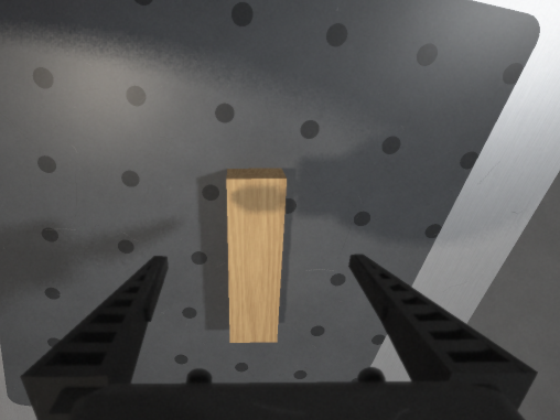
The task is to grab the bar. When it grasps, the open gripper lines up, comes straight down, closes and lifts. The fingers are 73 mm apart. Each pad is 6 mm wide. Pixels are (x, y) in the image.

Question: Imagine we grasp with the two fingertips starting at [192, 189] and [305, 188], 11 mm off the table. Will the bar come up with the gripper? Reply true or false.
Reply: true
